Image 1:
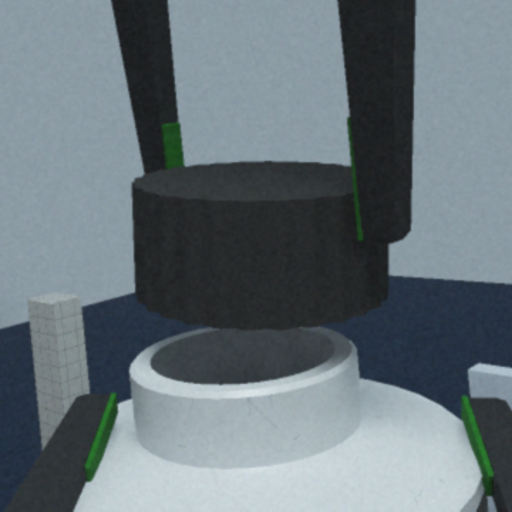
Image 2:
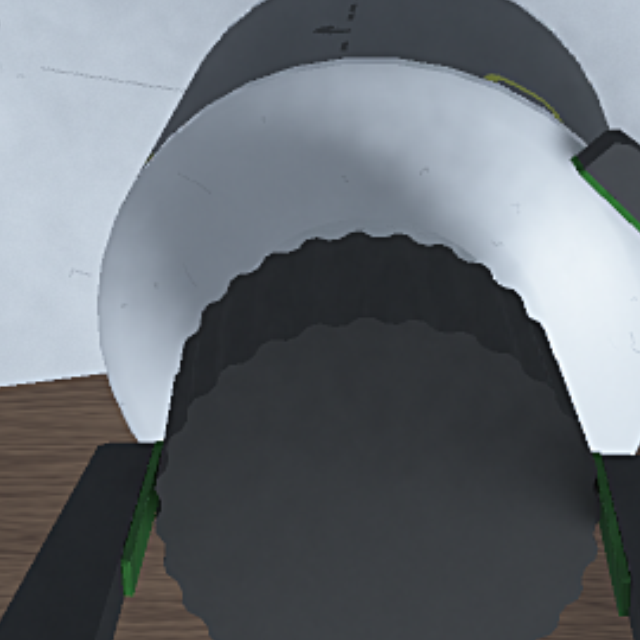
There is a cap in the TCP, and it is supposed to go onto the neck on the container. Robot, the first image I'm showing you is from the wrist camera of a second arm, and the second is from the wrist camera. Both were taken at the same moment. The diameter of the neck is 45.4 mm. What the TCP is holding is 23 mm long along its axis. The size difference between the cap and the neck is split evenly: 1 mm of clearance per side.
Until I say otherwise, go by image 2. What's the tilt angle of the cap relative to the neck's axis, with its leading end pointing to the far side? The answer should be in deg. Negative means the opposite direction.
+1
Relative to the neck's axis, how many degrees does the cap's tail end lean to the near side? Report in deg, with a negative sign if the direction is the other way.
+1
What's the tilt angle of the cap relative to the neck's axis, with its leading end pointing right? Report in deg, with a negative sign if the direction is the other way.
-6
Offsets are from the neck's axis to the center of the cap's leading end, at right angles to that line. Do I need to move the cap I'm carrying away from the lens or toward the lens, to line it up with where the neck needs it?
I need to move it away from the lens.
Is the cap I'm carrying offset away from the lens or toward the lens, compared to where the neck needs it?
It's offset toward the lens.
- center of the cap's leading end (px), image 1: (261, 287)
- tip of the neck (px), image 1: (242, 352)
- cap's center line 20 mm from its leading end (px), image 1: (259, 190)
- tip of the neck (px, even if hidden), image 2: (368, 404)
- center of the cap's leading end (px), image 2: (366, 411)
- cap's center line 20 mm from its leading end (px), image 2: (375, 504)
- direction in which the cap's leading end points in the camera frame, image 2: [0.04, -0.27, 0.96]
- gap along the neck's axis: 11.8 mm
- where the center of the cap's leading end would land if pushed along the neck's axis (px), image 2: (370, 364)
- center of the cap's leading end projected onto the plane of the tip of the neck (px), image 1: (266, 344)
